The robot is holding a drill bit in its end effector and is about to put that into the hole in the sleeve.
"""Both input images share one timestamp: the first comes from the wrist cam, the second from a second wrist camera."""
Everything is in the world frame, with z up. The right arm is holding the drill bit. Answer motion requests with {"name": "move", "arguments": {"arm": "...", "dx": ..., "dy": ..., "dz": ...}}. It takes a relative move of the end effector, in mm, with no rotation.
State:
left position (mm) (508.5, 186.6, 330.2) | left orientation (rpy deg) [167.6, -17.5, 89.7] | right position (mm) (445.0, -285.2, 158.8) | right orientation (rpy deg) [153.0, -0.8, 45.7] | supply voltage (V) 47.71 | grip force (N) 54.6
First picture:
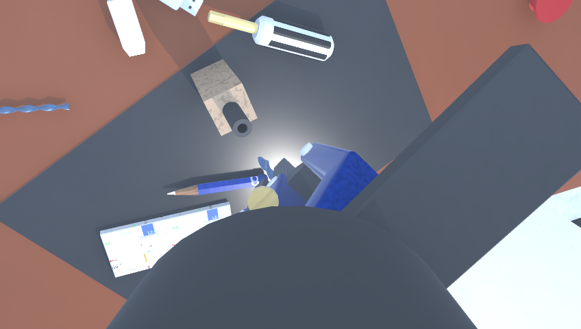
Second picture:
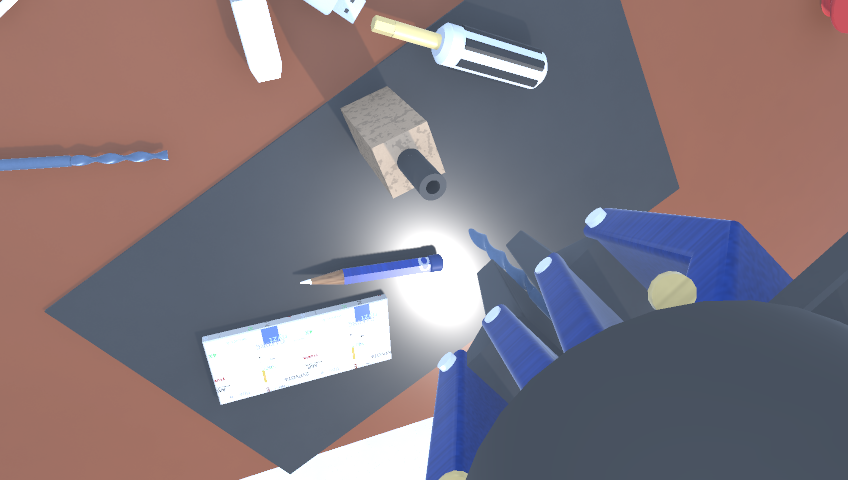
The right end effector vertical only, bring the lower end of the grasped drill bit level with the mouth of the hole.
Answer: {"name": "move", "arguments": {"arm": "right", "dx": 0.0, "dy": 0.0, "dz": -39.0}}

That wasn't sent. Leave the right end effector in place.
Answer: {"name": "move", "arguments": {"arm": "right", "dx": 0.0, "dy": 0.0, "dz": 0.0}}
